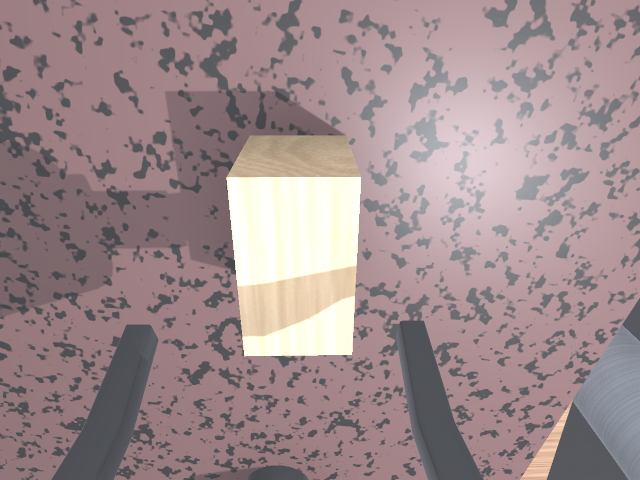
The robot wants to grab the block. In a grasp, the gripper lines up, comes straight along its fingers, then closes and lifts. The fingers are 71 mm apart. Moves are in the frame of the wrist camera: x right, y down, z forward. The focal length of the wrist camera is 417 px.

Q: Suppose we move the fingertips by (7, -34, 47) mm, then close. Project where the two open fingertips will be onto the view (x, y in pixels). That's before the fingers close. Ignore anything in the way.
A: (217, 223) and (392, 221)

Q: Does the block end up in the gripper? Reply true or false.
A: true

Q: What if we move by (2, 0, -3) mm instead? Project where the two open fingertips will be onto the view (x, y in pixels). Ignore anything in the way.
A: (156, 335) and (406, 331)

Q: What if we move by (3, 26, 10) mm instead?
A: (178, 406) and (402, 402)

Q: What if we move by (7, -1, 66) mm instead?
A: (227, 299) and (385, 297)

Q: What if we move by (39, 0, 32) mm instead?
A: (295, 313) and (486, 311)
